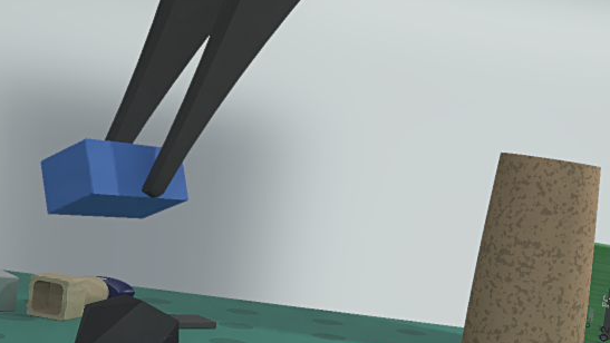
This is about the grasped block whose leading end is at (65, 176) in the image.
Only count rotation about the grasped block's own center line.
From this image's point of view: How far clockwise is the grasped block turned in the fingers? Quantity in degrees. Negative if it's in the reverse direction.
-16

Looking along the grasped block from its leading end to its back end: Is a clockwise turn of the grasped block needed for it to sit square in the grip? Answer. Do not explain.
Yes

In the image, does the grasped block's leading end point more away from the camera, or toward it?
Toward
